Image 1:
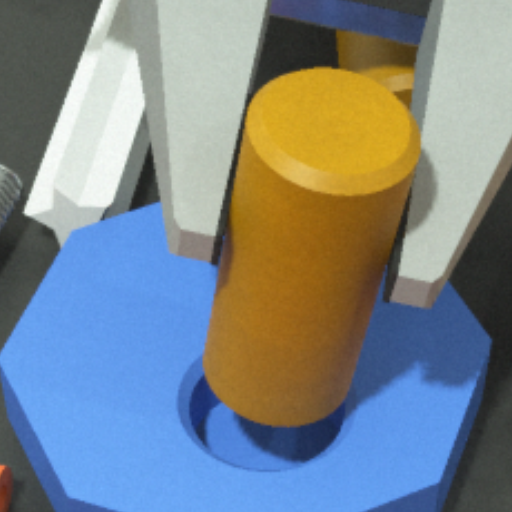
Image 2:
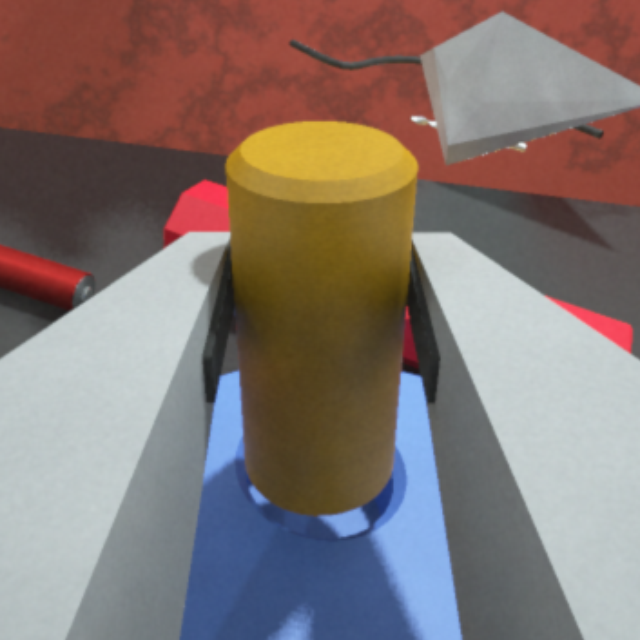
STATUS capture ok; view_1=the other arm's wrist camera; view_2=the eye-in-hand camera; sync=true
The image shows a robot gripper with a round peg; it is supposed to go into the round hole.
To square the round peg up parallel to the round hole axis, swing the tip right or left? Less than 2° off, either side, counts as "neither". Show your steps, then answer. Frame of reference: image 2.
Tip at (319, 461)
50 mm back along its center line: (321, 196)
If it were straight, that would be at (373, 201)
The difference has a component of 51.5 px left
At about 7.35 px/mm, that's 51.5 / 7.35 = 7.0 mm
Its top leans asin(7.0 / 50) = 8° that way, so its tip points right
=> Left
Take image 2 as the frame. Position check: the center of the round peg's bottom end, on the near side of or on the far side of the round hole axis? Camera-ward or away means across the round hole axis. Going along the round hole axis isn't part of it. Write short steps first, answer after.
Image 2: tip at (319, 461), round hole at (321, 463)
Image 1: tip at (275, 374), round hole at (267, 400)
Let g be the gap along the axis, d the offset away from image 2's camera, and s the offset to the right in image 2
s ≈ -0.5 mm
In image 2 it looks 0.3 mm out along the axis: 0.68 g + 0.73 d = 0.3
In image 1 it looks 4.4 mm out along the axis: 0.64 g - 0.73 d + 0.23 s = 4.4
Solving: g = 3.6 mm, d = -3.0 mm
=> Near side
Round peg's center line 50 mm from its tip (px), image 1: (327, 156)
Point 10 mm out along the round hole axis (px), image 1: (267, 361)
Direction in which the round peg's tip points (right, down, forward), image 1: [-0.14, 0.54, 0.83]
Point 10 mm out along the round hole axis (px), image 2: (330, 422)
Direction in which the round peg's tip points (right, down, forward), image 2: [-0.01, 0.89, 0.46]
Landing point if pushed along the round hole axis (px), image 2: (316, 476)
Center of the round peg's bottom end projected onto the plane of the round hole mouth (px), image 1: (275, 388)
